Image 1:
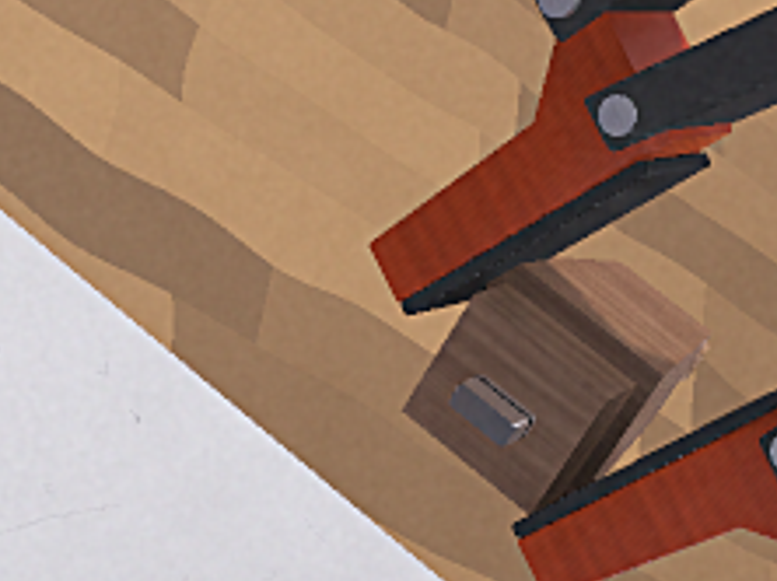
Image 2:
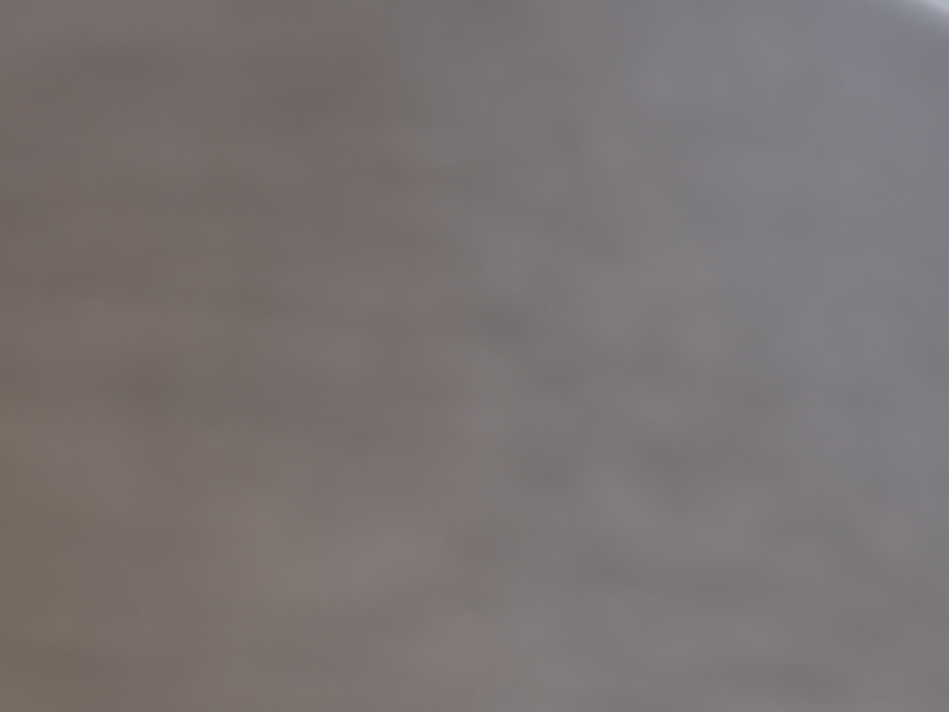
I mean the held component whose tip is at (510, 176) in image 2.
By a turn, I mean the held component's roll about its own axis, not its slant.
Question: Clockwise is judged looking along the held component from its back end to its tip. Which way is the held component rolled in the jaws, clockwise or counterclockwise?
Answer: Clockwise

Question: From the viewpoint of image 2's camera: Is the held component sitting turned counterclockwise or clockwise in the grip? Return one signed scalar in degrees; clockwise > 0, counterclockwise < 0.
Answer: 26

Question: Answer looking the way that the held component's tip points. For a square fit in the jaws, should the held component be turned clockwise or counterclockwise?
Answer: Counterclockwise

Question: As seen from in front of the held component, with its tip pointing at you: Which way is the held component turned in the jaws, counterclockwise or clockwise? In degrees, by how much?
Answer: Counterclockwise, 26 deg
